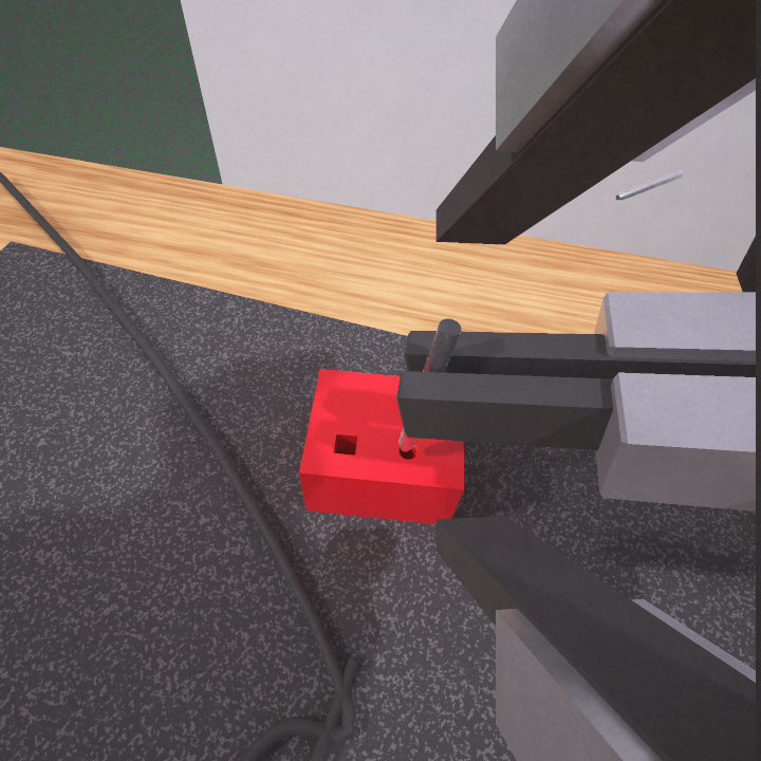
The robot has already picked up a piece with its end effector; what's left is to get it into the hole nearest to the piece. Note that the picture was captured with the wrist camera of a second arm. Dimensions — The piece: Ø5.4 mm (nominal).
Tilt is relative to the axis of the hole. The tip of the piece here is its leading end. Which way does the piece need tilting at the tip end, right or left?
Right

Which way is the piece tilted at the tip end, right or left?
Left

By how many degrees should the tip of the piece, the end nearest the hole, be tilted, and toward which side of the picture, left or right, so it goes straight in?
5.3° to the right

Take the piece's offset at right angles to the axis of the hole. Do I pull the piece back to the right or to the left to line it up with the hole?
right

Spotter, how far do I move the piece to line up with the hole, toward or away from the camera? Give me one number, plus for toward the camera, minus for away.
-2.5 mm

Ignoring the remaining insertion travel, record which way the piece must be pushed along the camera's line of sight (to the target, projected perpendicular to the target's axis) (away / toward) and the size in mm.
Away, 2.5 mm
